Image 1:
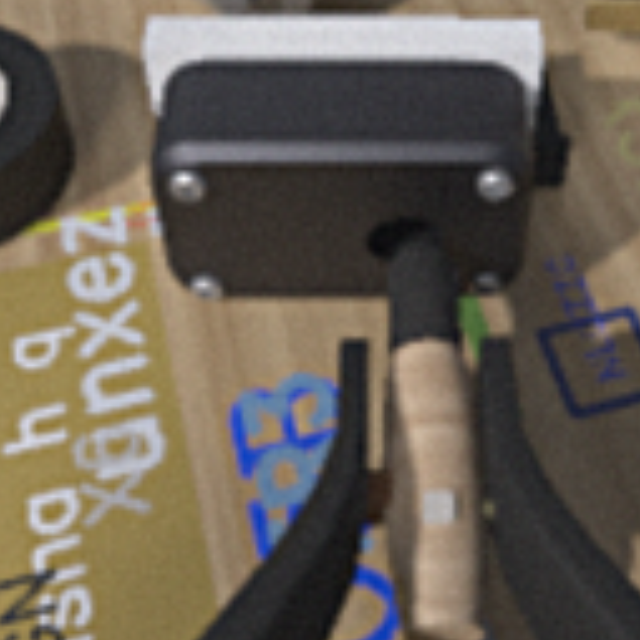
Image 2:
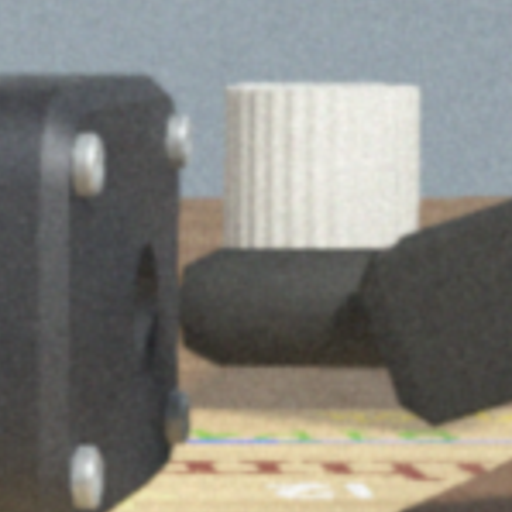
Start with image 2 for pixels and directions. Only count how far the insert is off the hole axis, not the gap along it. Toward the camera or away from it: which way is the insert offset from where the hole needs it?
Away

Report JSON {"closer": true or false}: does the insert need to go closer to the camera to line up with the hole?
{"closer": true}

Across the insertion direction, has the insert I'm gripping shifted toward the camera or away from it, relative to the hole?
It has shifted away from the camera.
